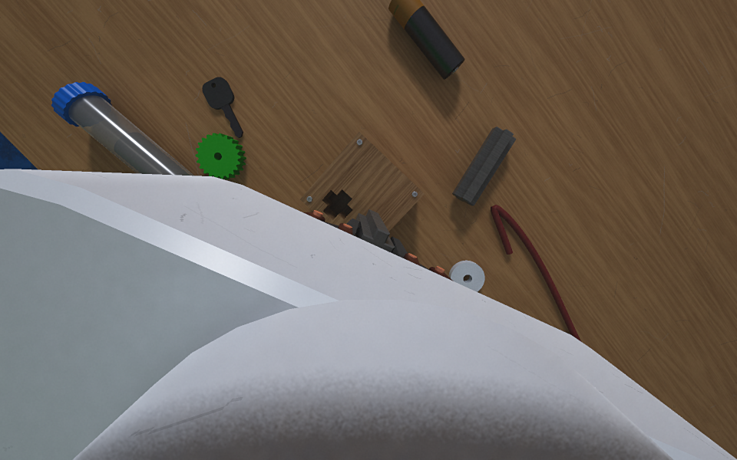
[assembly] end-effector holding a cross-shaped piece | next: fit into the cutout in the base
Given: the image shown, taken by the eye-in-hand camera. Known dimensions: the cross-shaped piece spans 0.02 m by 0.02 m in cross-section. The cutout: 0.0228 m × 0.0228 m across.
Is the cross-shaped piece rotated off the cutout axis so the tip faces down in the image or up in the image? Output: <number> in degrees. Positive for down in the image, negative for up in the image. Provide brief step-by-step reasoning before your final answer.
Tip at (368, 222)
50 mm back along its center line: (373, 239)
If it were straight, that would be at (366, 233)
The difference has a component of 6.2 px down in the image
At about 1.6 px/mm, that's 6.2 / 1.6 = 3.9 mm
Its back end leans asin(3.9 / 50) = 4° that way, so its tip points up in the image
Answer: -4
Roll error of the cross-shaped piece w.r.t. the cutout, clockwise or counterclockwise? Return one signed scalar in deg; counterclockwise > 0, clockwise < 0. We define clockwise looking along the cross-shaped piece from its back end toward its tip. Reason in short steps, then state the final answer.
Across its tip, its midline runs from (357, 217) to (378, 227)
Matched to the cutout, that would run from (359, 214) to (376, 229)
So it's rolled about 18° counterclockwise
Answer: 18
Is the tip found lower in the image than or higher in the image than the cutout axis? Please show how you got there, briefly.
Tip at (368, 222), cutout at (337, 204)
Gap along the axis ≈ 1.3 mm
Pushed straight in, it lands at (368, 222)
Its miss has a component of 17.2 px down in the image
Scale that way ≈ 1.27 px/mm
Offset = 17.2 / 1.27 = 13.5 mm
Answer: Lower
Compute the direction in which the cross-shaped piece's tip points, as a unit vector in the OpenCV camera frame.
[-0.09, -0.24, 0.97]
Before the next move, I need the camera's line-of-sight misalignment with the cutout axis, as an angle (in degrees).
8
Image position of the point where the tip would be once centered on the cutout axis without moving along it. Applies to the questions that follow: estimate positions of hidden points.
(337, 205)
